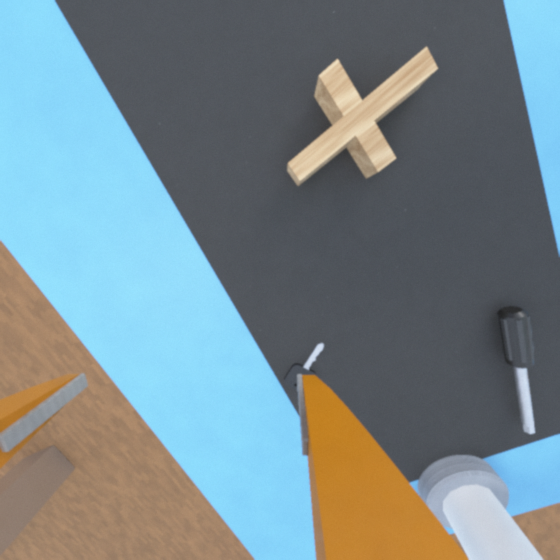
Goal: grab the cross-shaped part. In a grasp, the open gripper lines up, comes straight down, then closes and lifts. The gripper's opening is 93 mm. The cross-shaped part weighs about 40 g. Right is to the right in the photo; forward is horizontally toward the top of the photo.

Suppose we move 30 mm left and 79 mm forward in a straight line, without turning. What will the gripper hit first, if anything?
Nothing
